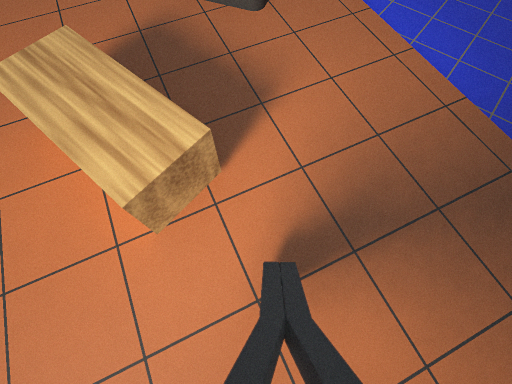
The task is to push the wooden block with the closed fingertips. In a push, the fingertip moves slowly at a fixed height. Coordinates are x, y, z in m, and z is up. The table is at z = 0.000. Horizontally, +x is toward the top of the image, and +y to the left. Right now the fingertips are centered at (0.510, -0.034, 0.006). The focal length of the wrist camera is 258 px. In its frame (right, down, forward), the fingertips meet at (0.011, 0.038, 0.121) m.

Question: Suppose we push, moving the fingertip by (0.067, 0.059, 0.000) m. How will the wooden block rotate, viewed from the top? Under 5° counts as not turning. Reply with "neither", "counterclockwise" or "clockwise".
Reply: counterclockwise
